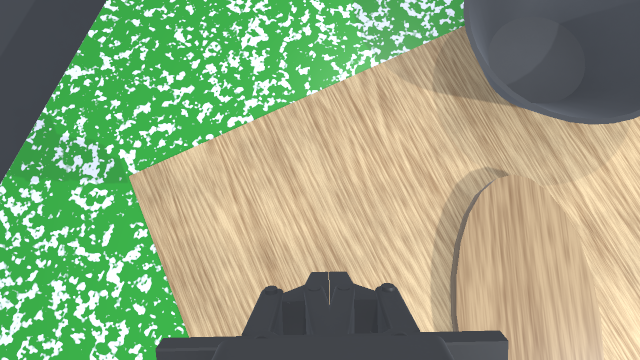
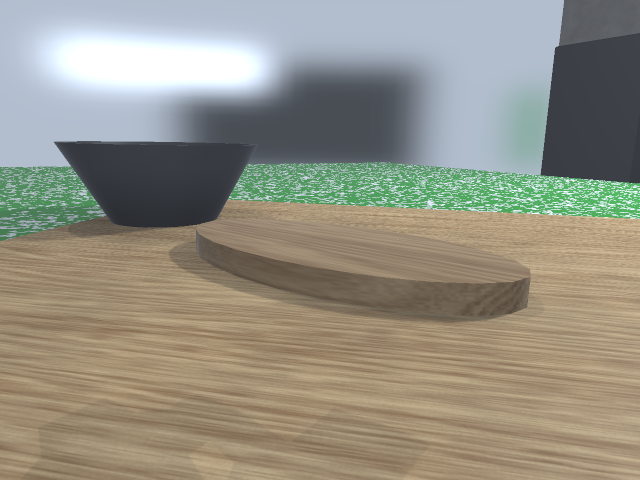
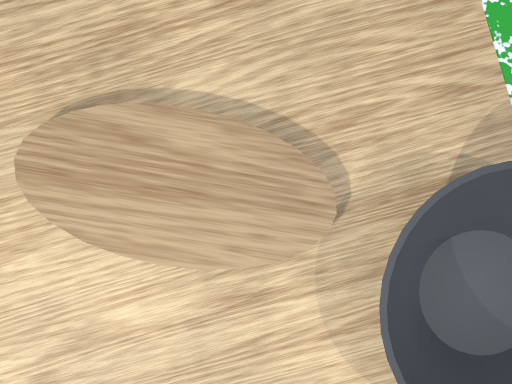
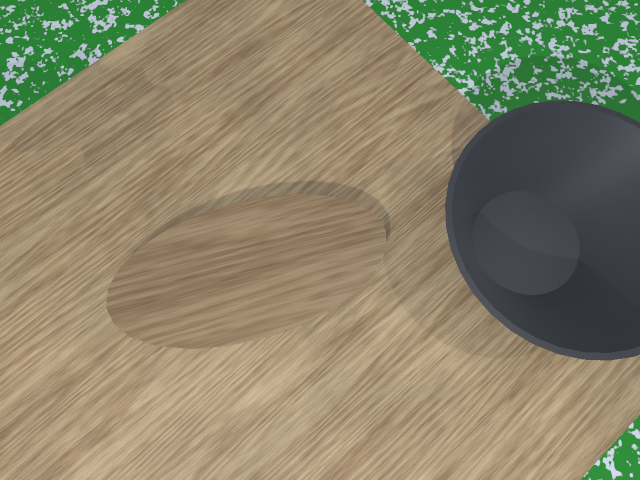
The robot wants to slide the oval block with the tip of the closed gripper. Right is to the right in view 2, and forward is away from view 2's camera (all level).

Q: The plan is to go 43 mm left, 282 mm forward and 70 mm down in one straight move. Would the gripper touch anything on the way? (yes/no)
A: yes
